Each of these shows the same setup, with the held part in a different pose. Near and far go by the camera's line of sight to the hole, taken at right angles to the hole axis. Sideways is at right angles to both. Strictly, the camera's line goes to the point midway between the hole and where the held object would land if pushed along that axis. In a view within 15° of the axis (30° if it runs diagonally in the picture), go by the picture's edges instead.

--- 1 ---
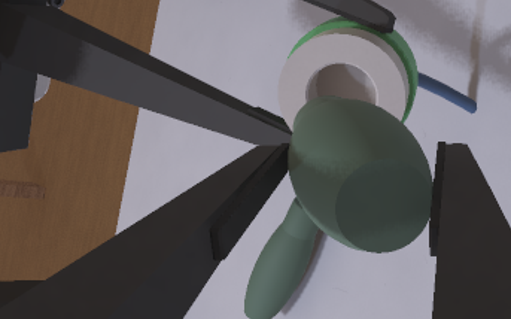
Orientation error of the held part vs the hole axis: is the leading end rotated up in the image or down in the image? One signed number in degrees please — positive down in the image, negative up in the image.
5
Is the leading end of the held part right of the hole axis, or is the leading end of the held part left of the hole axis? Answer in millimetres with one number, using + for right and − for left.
0.7

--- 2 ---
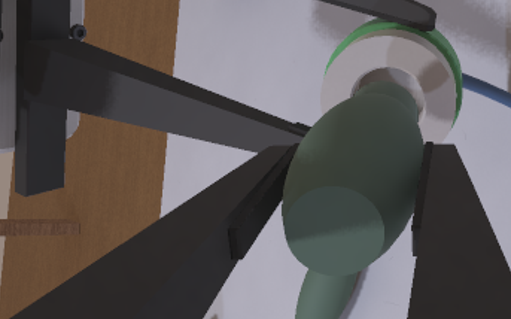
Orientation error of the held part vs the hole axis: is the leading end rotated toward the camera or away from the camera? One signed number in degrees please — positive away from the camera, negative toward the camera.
0
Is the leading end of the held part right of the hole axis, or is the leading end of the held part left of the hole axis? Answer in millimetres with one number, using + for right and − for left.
0.0

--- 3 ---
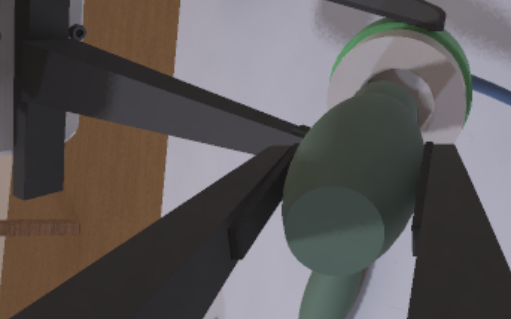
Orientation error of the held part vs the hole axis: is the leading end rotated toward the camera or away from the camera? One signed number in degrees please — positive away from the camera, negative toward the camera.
0
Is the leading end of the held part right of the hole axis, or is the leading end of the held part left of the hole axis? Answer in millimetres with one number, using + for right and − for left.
-1.8

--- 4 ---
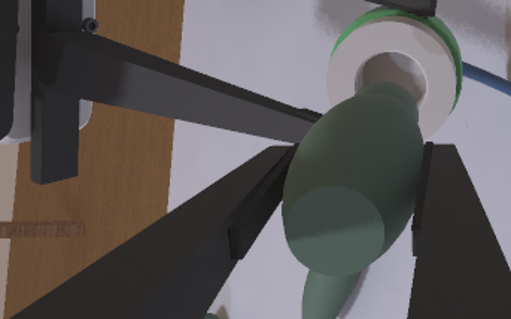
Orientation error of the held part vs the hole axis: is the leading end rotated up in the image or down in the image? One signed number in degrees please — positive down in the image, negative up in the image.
0

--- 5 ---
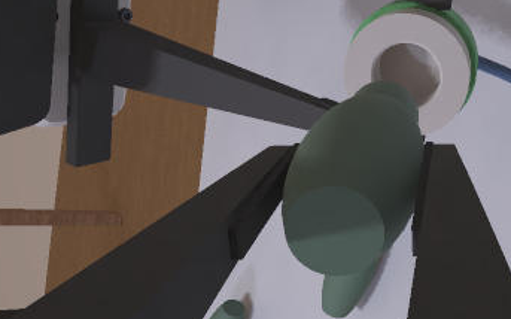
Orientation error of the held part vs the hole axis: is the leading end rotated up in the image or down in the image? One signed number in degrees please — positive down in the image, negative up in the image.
0
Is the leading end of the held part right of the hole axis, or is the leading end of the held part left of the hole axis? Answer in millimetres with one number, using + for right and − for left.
-2.1

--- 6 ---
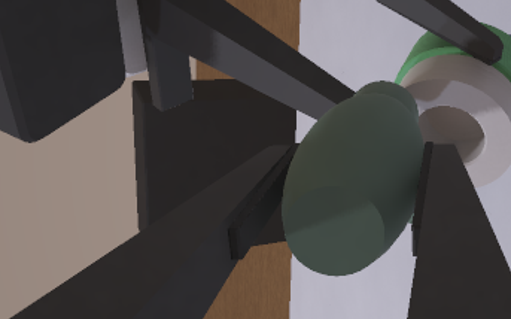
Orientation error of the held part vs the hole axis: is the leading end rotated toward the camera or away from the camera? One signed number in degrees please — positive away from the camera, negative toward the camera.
23
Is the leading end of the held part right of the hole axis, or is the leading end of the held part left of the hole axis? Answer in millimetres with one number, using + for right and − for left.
-14.3
